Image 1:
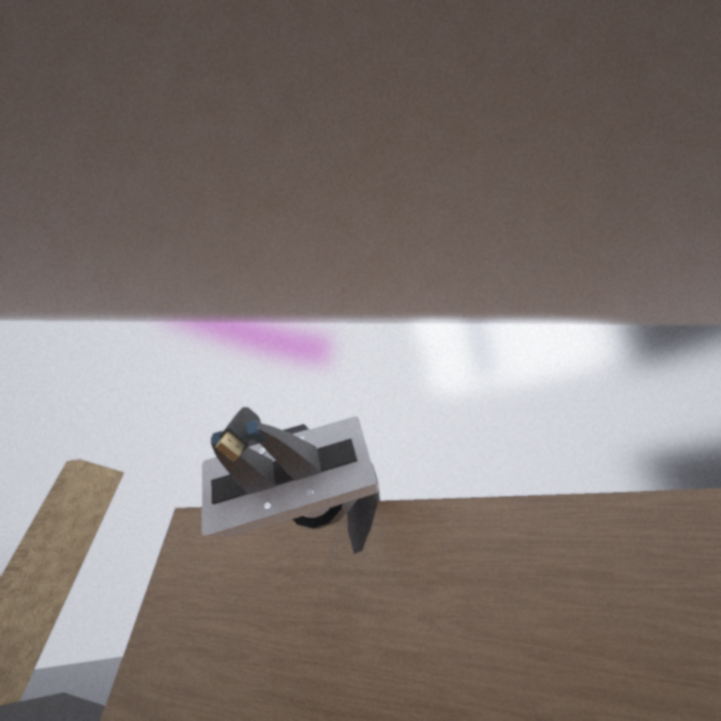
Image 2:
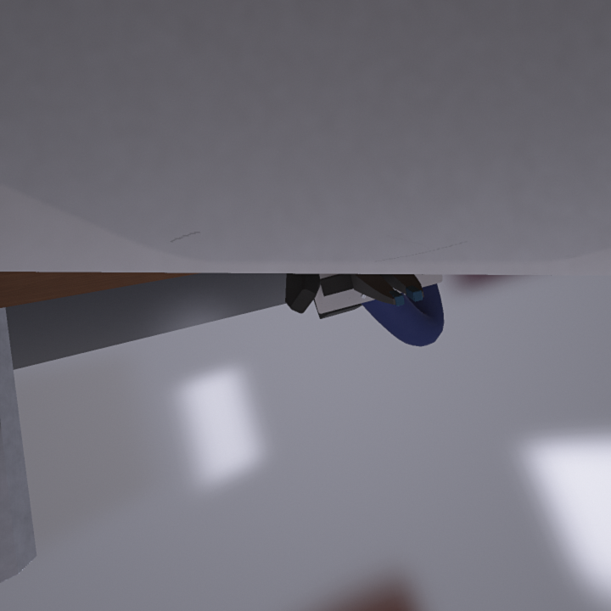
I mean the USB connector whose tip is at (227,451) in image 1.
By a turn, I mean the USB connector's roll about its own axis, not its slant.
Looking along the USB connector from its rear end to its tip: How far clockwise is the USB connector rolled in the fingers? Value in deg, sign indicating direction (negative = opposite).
29

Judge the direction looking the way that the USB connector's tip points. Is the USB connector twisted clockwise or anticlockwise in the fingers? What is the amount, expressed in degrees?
Clockwise, 29°

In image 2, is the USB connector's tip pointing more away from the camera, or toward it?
Away
